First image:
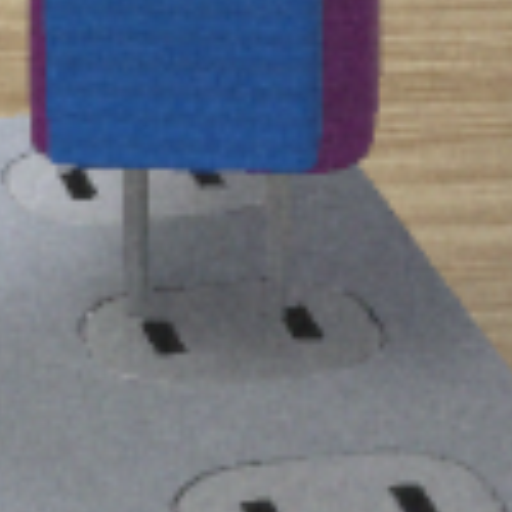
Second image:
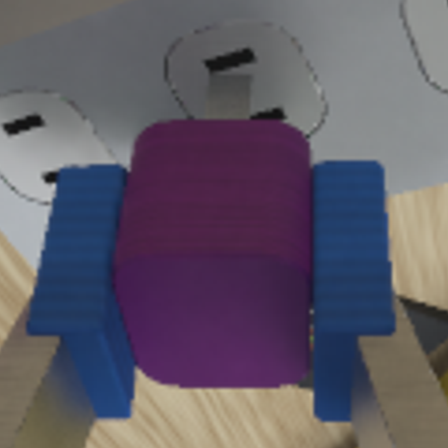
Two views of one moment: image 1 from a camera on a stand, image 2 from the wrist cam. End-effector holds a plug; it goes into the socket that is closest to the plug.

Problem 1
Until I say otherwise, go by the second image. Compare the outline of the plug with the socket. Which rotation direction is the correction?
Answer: Counterclockwise
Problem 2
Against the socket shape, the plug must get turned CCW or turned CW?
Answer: CCW
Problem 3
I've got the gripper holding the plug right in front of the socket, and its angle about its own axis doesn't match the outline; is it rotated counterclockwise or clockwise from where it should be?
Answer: It's rotated 19° clockwise from where it should be.
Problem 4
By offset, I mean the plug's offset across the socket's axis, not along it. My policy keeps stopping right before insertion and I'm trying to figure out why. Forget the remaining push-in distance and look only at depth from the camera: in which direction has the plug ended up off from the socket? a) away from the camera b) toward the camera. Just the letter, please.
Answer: a
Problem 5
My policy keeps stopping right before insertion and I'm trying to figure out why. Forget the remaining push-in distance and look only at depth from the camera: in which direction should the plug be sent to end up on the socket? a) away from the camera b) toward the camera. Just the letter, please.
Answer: b
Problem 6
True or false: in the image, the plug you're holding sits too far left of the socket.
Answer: True
